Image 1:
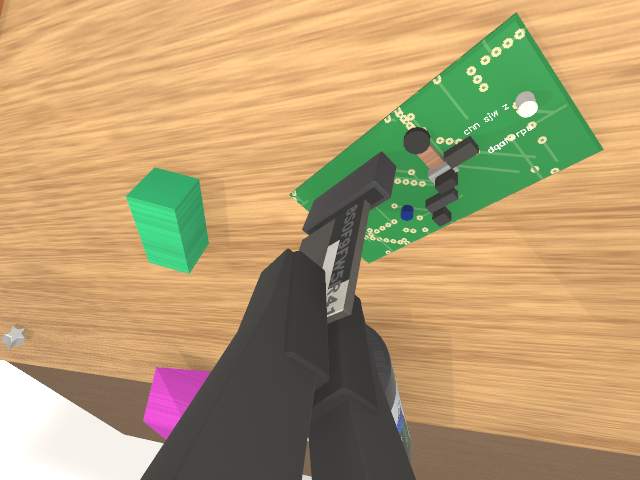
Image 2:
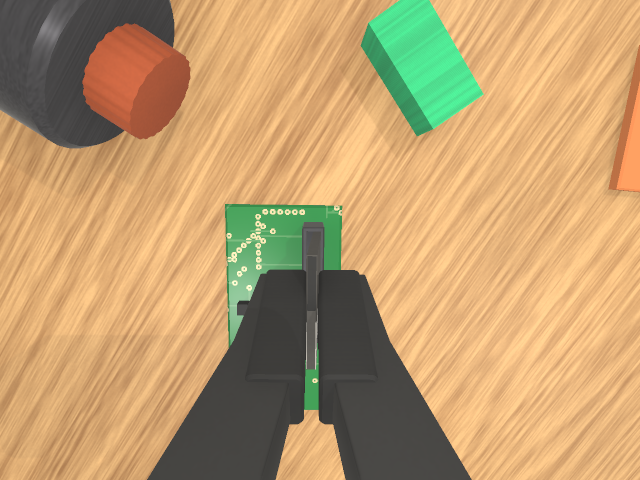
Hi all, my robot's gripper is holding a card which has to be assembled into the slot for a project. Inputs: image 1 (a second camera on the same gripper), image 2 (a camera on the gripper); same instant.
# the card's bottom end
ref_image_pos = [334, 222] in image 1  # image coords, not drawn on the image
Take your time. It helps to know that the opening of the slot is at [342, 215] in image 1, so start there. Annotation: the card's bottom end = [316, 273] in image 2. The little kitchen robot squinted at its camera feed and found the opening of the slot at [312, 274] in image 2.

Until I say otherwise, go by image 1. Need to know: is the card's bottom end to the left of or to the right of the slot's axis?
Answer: Left
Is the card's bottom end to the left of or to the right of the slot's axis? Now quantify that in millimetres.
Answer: Left, 1.6 mm
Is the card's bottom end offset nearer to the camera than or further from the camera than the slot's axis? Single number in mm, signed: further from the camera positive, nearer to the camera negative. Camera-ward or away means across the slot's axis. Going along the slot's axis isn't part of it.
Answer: 0.6
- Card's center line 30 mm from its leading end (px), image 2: [311, 310]
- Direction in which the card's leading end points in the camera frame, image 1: [0.21, -0.71, 0.67]
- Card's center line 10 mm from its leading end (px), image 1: [326, 250]
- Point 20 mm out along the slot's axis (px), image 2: [312, 295]
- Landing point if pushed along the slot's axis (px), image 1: [336, 215]
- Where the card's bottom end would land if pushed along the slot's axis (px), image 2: [316, 270]
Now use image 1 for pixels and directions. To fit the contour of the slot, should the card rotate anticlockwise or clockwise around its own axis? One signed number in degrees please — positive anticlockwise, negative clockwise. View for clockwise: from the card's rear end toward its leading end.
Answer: 0
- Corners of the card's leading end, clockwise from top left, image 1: [302, 239], [364, 198], [370, 203], [308, 243]
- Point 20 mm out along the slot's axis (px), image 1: [325, 271]
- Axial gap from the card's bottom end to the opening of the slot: 3.1 mm
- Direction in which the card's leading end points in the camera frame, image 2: [0.02, -0.17, 0.99]
